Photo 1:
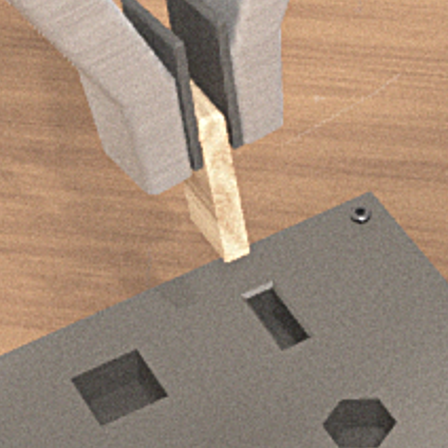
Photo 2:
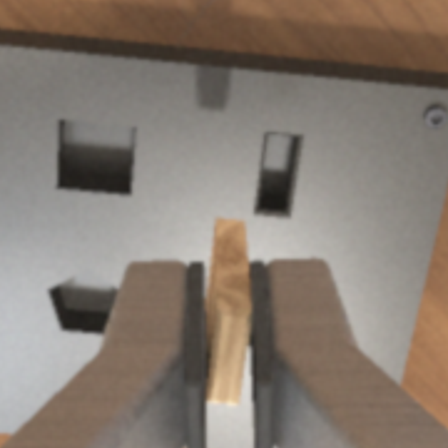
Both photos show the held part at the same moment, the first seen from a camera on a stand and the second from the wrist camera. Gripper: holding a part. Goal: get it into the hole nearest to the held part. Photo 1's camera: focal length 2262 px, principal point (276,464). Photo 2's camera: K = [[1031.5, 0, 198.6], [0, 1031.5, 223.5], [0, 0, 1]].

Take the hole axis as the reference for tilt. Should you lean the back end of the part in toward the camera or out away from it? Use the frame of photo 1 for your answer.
toward
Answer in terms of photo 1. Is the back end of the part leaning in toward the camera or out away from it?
away
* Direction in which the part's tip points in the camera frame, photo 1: [0.14, 0.69, 0.71]
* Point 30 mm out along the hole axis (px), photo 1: (262,208)
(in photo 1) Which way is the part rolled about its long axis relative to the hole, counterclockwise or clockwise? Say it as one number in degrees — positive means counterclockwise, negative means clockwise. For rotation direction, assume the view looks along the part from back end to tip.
0
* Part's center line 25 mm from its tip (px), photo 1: (199,134)
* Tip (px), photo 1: (220,238)
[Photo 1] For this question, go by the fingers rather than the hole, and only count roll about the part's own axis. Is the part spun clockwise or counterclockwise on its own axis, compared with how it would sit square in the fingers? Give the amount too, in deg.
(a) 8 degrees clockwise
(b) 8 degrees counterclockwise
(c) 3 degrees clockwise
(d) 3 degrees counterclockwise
a
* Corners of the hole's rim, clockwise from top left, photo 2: (268,135), (299,138), (287,214), (257,211)
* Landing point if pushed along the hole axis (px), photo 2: (223,182)
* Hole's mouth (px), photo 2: (278,175)
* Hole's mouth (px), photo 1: (277,315)
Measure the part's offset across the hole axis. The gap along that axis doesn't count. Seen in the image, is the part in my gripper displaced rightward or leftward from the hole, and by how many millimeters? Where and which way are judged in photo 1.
Leftward, 9 mm
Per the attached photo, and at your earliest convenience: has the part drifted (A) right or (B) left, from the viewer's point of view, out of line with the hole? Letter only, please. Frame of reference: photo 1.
B
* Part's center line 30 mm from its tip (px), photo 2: (228,347)
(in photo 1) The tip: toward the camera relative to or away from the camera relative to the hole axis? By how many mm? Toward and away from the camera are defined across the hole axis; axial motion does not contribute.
Toward, 6 mm
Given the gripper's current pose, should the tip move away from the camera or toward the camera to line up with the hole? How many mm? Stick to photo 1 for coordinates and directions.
Away, 6 mm
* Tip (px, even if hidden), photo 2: (224,258)
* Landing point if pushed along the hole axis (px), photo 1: (238,343)
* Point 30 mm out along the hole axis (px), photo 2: (287,252)
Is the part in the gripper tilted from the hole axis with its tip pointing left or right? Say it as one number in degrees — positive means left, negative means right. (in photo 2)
1
